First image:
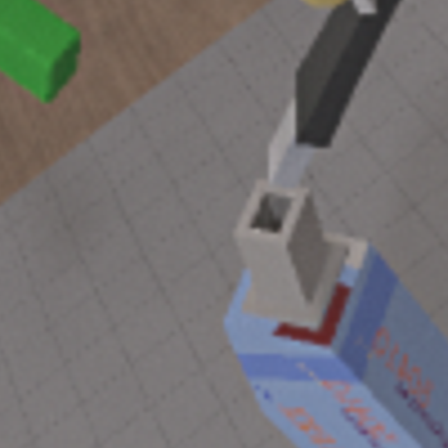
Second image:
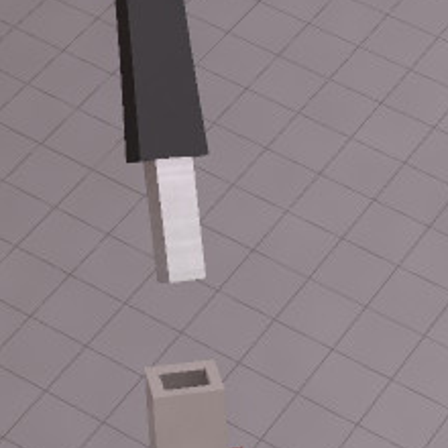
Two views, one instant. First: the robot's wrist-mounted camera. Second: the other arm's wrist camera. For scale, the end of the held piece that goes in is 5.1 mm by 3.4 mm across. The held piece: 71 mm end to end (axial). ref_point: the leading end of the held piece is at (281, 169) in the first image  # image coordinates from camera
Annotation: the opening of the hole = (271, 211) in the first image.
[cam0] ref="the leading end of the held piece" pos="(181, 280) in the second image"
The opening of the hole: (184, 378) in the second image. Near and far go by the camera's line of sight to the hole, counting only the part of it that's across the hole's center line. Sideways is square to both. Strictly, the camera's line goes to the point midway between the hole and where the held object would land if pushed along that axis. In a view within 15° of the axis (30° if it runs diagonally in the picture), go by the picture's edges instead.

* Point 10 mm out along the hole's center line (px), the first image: (256, 165)
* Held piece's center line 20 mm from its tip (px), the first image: (323, 87)
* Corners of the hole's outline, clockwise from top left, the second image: (159, 372), (203, 367), (209, 383), (164, 389)
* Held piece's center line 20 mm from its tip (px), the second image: (162, 115)
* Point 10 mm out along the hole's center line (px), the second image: (180, 309)
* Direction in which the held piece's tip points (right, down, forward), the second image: [0.11, 0.96, 0.24]
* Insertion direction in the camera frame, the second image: [0.02, 0.77, 0.64]
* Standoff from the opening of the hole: 12 mm
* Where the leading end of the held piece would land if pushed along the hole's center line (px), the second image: (185, 361)
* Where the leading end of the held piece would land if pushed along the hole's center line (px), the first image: (298, 222)

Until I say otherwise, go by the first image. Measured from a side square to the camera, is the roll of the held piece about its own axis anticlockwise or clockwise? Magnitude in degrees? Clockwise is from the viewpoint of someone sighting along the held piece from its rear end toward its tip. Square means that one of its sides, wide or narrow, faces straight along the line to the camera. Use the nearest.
Hard to tell from this view: somewhere between 8.0° anticlockwise and 42.0° anticlockwise. I'd look again from closer, or from another side.

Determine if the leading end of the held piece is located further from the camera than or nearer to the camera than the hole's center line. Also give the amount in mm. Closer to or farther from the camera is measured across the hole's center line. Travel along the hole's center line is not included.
3 mm nearer

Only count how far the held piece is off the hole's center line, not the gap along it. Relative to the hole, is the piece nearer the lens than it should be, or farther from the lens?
Nearer

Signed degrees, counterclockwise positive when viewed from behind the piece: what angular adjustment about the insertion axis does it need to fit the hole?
-20.7

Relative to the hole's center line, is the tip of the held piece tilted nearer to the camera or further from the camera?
Further

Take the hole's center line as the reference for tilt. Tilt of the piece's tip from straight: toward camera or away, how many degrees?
Away, 15.7°

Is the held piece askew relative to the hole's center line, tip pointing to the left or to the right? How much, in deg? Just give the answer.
21.3° left

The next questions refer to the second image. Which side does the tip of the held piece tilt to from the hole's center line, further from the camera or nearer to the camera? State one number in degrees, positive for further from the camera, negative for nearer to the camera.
-26.0

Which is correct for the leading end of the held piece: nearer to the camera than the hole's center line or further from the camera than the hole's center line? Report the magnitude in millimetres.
4 mm further
